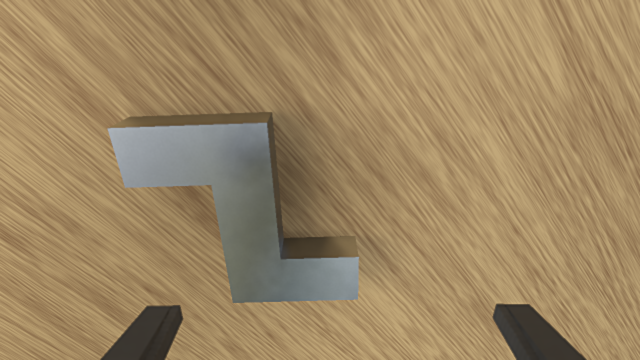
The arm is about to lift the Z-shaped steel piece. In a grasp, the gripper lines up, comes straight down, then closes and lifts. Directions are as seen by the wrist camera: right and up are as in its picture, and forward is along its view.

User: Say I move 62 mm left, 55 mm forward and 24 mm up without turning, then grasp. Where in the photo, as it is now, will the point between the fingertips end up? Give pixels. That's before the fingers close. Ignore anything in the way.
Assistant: (187, 208)

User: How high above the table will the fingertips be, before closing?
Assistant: 6 mm

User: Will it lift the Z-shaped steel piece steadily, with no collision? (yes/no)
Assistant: yes

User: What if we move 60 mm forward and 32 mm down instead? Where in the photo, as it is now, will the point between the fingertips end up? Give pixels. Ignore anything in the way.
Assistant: (331, 332)

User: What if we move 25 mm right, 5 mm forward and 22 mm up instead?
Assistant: (421, 228)

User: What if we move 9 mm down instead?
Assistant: (336, 344)

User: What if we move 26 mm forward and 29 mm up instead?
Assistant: (334, 198)

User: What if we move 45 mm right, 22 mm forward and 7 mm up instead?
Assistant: (468, 266)

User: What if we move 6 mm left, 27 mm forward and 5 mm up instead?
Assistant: (317, 269)
